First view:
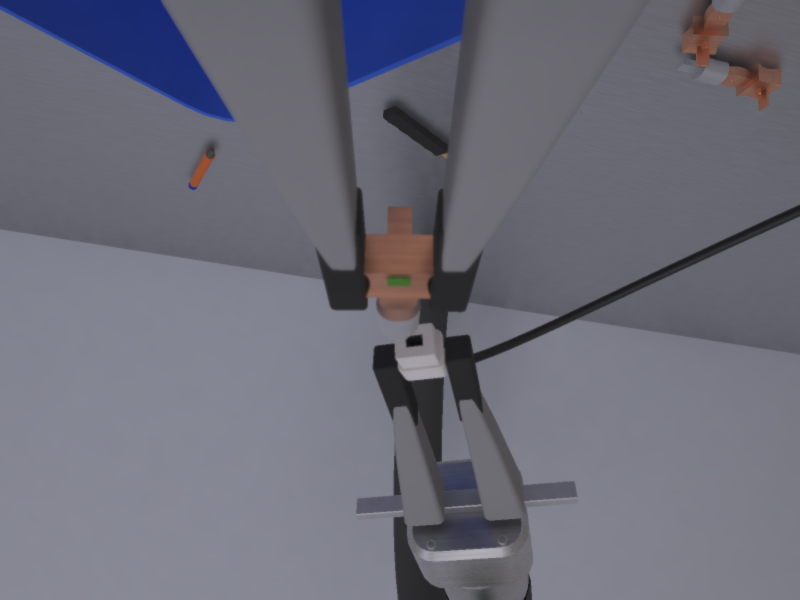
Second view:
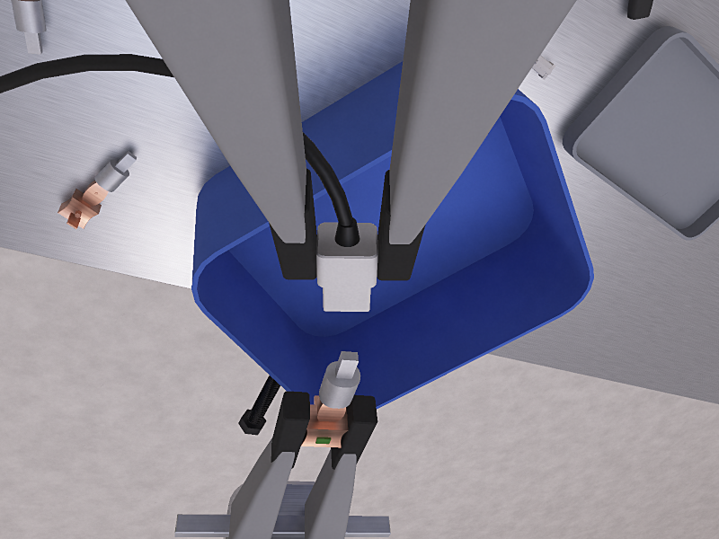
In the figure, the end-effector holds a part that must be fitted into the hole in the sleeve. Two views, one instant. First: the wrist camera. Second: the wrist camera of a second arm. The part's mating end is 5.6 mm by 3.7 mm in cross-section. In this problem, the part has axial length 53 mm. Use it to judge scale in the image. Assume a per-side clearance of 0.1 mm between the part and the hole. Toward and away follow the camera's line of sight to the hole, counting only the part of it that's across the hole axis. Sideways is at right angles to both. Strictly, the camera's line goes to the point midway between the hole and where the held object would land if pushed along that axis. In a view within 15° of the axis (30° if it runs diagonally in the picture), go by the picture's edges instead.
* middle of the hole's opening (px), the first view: (414, 340)
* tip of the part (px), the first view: (397, 333)
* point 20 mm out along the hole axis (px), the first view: (403, 321)
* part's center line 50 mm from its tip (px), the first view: (399, 260)
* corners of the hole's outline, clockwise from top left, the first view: (405, 336), (422, 334), (423, 345), (406, 347)
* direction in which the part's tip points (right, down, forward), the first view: [-0.01, 0.39, 0.92]
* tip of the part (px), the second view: (350, 356)
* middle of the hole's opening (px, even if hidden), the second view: (346, 297)
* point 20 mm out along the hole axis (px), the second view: (346, 338)
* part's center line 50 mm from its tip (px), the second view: (322, 430)
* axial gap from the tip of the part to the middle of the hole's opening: 23.1 mm
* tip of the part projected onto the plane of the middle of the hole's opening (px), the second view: (351, 309)
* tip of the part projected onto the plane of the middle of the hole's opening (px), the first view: (411, 354)
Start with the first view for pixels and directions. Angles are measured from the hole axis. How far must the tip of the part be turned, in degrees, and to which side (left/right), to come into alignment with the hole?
11 degrees, right
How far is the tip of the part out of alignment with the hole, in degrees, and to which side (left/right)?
11 degrees, left
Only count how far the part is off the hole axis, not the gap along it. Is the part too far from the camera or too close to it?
Too close to the camera, by 3.7 mm.
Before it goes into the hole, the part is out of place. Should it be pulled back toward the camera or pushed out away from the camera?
Pushed out
